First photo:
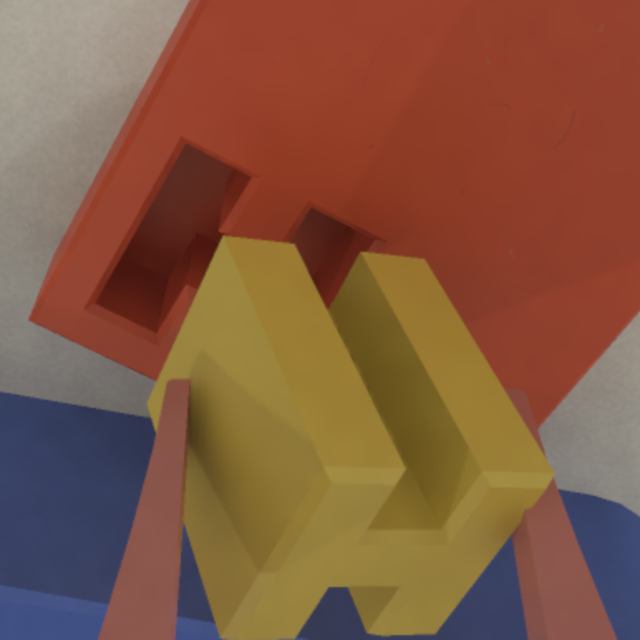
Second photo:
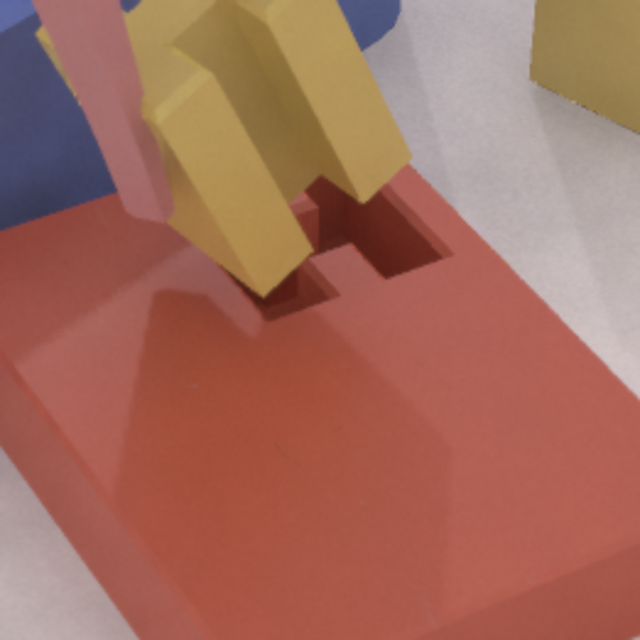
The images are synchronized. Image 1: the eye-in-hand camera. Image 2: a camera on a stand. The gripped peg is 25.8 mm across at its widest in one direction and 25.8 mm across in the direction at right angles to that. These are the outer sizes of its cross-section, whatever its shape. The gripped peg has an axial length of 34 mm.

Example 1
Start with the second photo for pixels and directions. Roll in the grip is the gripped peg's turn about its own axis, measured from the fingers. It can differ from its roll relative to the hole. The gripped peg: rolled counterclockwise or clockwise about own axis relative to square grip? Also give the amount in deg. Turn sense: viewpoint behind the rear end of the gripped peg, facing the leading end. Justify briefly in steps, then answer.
Across its leading end, its midline runs from (211, 250) to (347, 125)
Square in the fingers, that would run from (236, 261) to (322, 115)
So it's rolled about 21° clockwise
Answer: clockwise, 21 degrees
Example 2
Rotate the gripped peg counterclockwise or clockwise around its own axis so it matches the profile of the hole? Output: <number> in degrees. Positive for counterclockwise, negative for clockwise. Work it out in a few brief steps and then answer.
Across its leading end, its midline runs from (211, 250) to (347, 125)
Matched to the hole, that would run from (205, 244) to (354, 131)
So it's rolled about 8° counterclockwise
Answer: -8
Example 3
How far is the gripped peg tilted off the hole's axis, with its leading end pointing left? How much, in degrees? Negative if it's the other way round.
-21
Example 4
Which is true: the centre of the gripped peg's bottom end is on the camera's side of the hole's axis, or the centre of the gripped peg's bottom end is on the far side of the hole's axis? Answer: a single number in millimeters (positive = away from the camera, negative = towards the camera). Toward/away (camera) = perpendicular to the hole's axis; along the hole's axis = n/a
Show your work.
The second photo: leading end at (279, 187), hole at (308, 228)
The first photo: leading end at (281, 326), hole at (230, 276)
Let g be the gap along the axis, d the offset away from the second photo's camera, and s the offset to the right in the second photo
s ≈ -3.7 mm
In the second photo it looks 5.0 mm out along the axis: 0.79 g + 0.61 d = 5.0
In the first photo it looks 6.6 mm across the axis (right is positive): -0.78 d - 0.63 s = 6.6
Solving: g = 10.6 mm, d = -5.5 mm
Answer: -5.5
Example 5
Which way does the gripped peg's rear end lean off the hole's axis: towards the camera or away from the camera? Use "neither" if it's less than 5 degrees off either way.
towards
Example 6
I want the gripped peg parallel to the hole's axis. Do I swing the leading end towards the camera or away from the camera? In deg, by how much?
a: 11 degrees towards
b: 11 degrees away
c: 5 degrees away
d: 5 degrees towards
a
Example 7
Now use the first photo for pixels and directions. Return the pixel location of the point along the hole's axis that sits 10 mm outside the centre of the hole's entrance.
(224, 320)
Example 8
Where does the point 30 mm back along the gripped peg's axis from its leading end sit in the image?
(374, 534)
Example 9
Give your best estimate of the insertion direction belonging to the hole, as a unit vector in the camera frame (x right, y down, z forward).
[0.10, -0.49, 0.87]
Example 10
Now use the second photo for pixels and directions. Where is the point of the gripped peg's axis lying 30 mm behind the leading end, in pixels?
(185, 21)
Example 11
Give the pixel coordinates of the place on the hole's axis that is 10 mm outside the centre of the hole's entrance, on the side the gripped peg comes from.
(308, 165)
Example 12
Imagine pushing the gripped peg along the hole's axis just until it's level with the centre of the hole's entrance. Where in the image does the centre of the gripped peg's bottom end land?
(280, 255)
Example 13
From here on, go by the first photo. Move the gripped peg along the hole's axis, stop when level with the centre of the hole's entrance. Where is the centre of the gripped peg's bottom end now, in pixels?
(283, 279)
